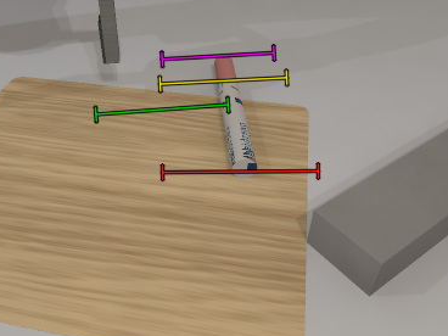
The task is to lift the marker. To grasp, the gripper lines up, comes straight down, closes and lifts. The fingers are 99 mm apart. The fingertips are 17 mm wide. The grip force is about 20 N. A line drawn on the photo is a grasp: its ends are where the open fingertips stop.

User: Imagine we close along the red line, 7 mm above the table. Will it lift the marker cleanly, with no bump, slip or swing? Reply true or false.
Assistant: true
